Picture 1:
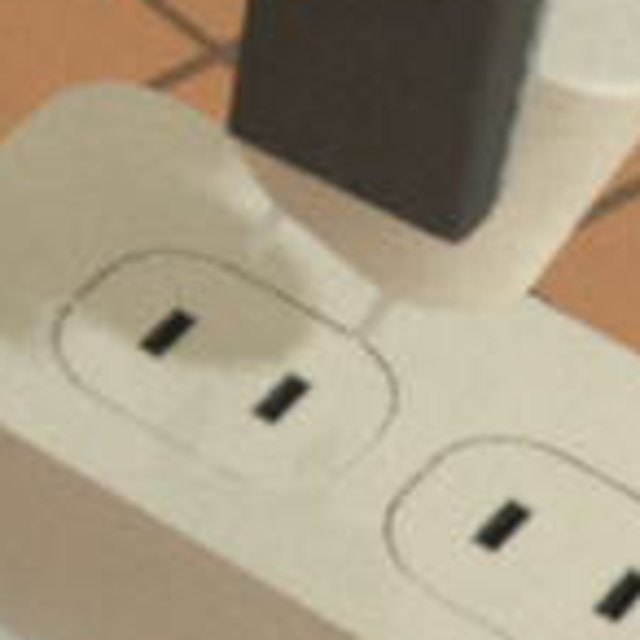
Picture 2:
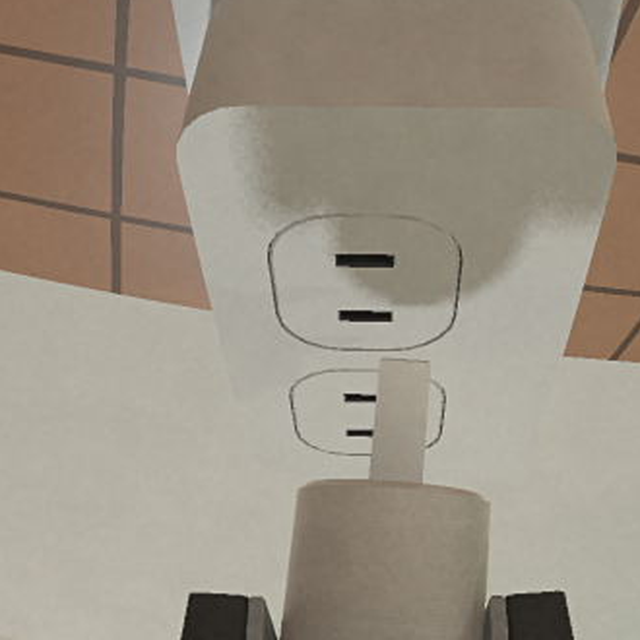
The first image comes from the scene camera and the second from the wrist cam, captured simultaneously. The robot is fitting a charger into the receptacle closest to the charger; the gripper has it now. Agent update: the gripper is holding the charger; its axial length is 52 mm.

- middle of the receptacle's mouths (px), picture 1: (224, 365)
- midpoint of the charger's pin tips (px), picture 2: (404, 373)
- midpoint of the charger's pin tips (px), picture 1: (318, 281)

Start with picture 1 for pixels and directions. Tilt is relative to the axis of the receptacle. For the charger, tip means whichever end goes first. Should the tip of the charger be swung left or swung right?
It should be swung right.
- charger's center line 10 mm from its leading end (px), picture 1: (359, 221)

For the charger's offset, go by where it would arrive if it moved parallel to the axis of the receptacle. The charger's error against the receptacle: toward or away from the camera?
Away

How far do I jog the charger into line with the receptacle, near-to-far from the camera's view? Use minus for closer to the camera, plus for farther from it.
-3.2 mm
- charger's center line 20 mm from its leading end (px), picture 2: (392, 524)
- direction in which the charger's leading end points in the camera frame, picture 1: [-0.24, 0.57, 0.78]

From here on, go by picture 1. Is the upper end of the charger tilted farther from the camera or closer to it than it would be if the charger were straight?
closer

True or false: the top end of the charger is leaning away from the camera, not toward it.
False
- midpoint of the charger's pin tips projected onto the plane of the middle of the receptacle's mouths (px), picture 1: (296, 361)
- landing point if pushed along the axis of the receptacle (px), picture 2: (404, 309)
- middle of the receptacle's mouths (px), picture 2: (365, 289)
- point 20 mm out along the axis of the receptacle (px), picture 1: (266, 208)
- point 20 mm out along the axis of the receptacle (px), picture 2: (361, 422)
